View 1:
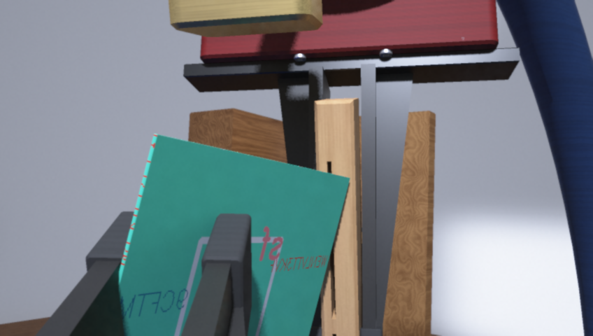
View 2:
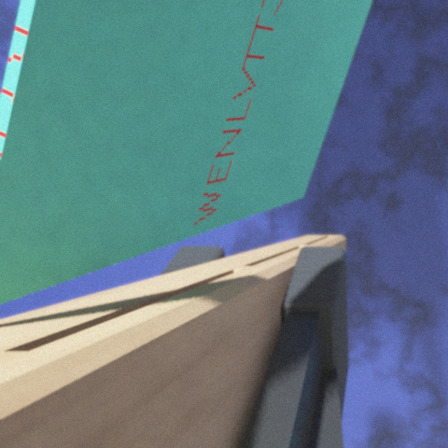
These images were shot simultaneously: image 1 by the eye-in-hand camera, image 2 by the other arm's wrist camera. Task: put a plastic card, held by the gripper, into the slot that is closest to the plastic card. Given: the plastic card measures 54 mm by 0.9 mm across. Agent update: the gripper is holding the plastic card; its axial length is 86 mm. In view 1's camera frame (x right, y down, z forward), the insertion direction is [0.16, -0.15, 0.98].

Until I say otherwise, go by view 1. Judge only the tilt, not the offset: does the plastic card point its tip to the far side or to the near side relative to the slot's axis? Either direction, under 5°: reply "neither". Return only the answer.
Far side

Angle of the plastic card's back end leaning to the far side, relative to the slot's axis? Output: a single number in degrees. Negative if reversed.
-7

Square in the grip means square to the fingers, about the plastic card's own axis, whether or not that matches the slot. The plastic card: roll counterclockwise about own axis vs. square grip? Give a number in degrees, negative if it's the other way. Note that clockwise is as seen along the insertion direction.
-16

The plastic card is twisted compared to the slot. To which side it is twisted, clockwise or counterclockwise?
Clockwise

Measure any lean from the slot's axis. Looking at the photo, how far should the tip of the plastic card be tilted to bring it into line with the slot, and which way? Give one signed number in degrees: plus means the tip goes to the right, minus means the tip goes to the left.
-25°

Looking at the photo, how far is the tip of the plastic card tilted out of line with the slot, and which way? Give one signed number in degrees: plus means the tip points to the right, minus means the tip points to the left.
25°

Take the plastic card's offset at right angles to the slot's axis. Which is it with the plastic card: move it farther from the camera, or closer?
Move it closer to the camera, 3.7 mm.

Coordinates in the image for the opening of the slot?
[331, 241]

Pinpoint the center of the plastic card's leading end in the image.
[328, 257]

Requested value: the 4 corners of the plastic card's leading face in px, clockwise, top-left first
[346, 181], [349, 182], [309, 333], [307, 332]

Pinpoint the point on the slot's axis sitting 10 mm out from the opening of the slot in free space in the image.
[328, 250]

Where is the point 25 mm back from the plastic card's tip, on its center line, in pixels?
[288, 260]

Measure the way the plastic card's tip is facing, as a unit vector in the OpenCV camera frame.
[0.50, 0.11, 0.86]

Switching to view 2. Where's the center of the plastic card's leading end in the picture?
[191, 235]

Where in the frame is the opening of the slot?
[172, 293]

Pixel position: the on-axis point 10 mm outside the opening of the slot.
[172, 188]

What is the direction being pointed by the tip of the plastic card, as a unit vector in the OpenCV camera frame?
[-0.35, 0.90, 0.27]

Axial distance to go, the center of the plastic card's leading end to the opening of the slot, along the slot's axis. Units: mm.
5.4 mm

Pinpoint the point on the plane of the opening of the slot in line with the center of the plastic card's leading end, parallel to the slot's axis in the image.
[191, 289]

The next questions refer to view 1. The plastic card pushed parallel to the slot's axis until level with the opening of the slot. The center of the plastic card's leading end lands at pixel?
[329, 252]
